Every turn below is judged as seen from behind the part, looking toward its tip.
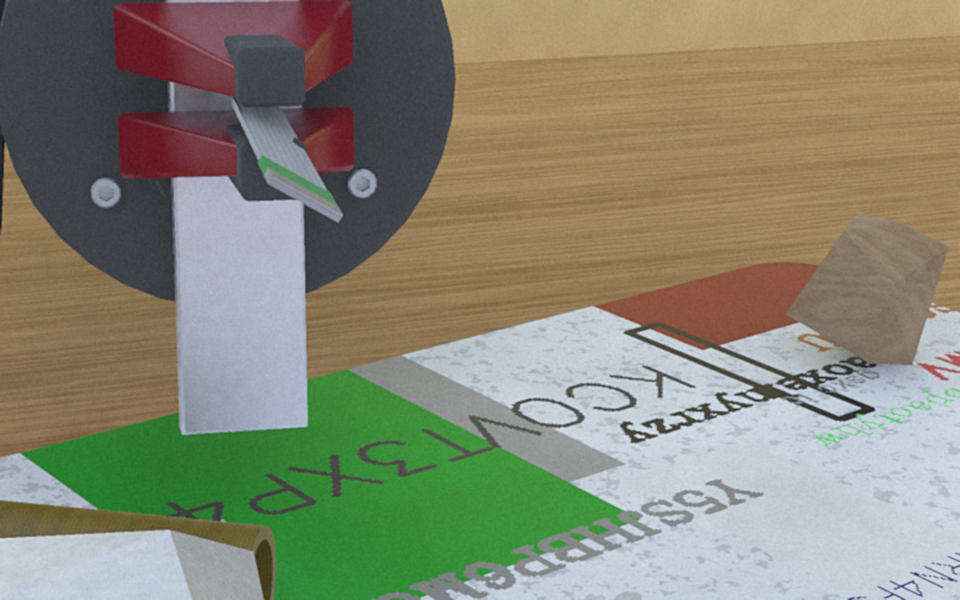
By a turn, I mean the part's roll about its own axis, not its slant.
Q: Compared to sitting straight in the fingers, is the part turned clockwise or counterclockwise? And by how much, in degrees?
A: counterclockwise, 31 degrees
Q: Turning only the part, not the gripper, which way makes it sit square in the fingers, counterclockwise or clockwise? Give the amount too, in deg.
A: clockwise, 31 degrees
